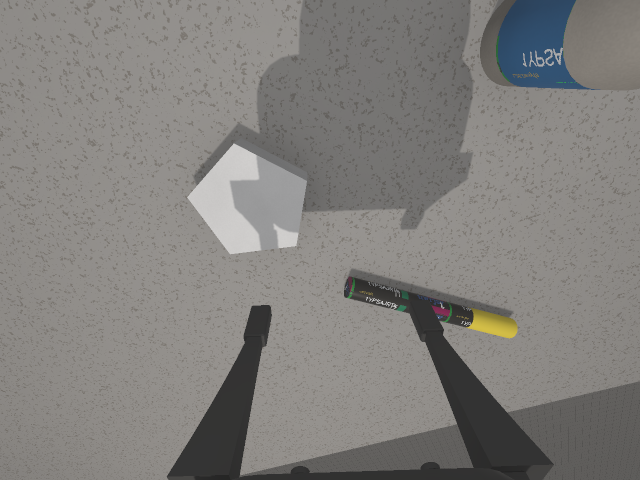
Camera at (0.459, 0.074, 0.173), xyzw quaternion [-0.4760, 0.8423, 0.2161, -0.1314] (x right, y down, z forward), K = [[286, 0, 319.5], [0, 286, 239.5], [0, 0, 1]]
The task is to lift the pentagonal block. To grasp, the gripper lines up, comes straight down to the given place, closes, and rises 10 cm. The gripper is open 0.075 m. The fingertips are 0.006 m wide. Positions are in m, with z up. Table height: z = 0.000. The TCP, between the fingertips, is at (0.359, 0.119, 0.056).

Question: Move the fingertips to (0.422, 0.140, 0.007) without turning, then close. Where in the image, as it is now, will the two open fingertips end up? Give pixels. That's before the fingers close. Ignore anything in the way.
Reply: (193, 202) and (315, 198)

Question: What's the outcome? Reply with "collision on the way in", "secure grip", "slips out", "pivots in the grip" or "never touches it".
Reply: secure grip

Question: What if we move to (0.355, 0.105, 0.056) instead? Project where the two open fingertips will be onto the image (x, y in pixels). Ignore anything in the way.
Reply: (296, 304) and (435, 300)

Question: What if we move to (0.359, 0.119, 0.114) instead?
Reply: (250, 423) and (455, 416)
